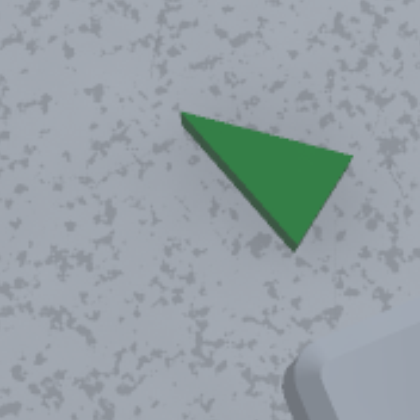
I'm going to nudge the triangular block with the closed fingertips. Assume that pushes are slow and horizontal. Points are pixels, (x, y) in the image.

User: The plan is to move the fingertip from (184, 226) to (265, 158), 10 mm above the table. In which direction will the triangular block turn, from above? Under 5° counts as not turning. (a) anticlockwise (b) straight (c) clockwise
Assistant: c
